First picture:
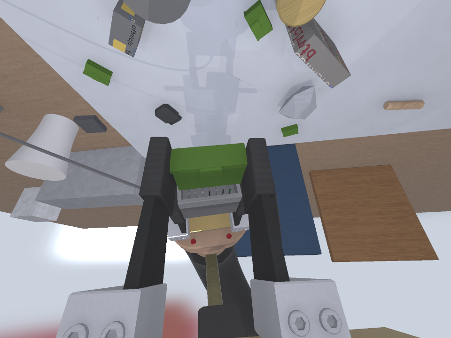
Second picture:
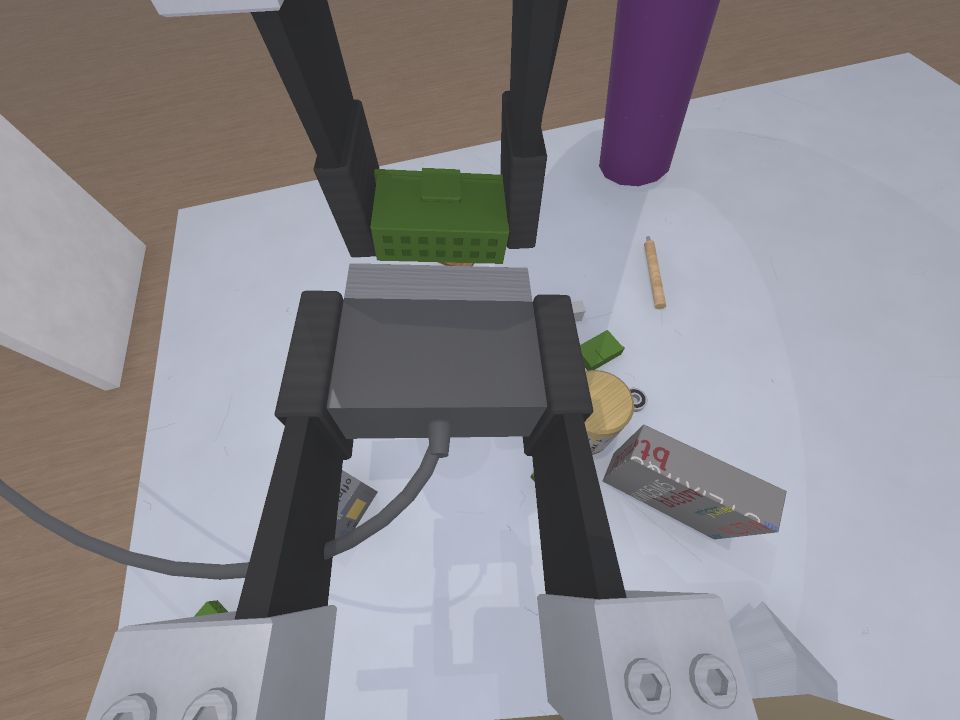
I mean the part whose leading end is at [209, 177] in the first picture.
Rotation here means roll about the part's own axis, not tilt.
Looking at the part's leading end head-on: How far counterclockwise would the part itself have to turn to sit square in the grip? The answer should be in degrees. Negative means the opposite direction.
+6

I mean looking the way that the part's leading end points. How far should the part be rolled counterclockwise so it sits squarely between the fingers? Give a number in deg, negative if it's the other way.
-6

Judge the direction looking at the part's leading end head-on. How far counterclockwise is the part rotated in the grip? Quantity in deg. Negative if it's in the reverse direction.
-6

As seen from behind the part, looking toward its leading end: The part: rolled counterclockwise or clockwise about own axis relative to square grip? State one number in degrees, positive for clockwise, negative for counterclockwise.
-6
